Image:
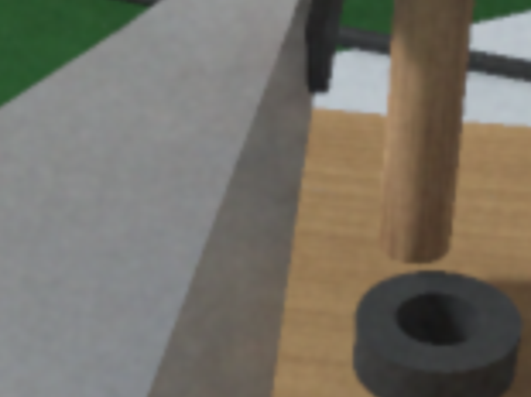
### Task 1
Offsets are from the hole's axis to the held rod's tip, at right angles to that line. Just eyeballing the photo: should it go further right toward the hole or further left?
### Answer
It should go further right.

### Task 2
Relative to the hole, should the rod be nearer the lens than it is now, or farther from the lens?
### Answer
Nearer

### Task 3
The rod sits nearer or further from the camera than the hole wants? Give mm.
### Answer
Further, 11.4 mm.

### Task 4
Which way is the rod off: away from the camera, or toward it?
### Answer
away
